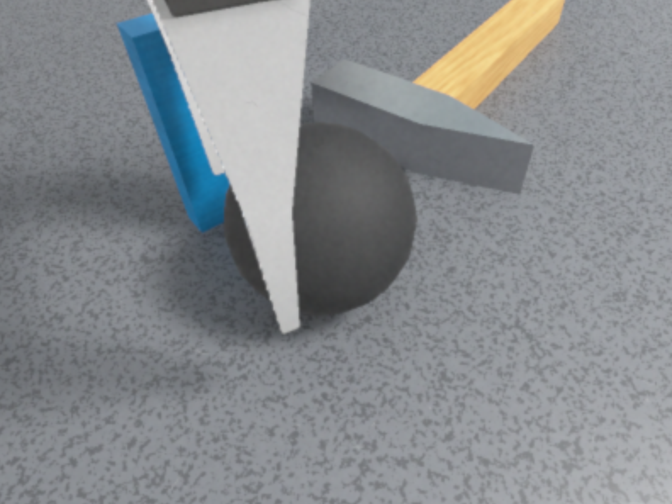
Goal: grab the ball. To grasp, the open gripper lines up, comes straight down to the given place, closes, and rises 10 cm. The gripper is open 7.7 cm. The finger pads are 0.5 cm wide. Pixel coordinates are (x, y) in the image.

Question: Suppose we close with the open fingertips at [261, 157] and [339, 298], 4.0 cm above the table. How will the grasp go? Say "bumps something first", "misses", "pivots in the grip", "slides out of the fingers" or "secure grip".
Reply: secure grip
